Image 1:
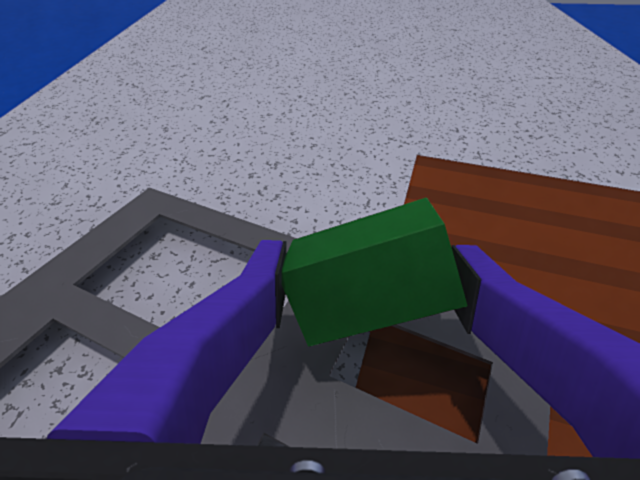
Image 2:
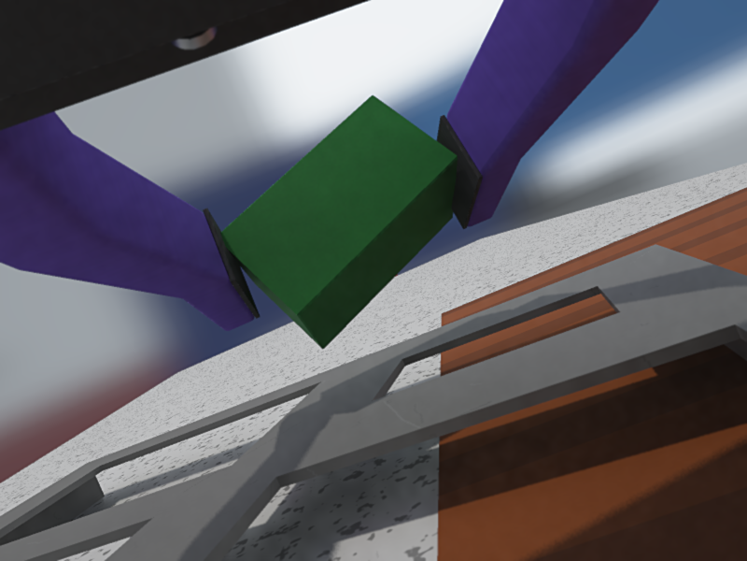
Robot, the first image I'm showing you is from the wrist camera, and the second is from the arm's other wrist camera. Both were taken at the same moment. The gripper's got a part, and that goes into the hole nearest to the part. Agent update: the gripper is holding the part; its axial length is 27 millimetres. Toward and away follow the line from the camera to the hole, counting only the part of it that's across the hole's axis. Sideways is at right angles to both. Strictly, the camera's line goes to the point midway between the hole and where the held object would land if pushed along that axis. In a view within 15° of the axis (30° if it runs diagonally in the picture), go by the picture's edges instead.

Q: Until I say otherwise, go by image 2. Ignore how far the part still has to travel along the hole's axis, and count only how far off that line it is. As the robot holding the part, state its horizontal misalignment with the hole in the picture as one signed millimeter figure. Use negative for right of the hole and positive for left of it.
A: +15 mm
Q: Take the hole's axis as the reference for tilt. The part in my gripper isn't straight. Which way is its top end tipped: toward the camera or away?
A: Away from the camera.
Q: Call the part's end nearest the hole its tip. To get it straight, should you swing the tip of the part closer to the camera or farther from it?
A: farther
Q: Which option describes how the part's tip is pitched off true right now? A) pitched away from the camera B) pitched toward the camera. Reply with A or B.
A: B
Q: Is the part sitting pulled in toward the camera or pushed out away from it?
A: Pushed out away from the camera, 6 mm.
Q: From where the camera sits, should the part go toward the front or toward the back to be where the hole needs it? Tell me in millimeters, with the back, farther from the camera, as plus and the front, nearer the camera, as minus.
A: -6 mm
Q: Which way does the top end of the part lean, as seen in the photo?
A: Left
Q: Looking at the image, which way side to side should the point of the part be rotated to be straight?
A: Left
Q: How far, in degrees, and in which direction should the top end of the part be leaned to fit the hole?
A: 26° to the right
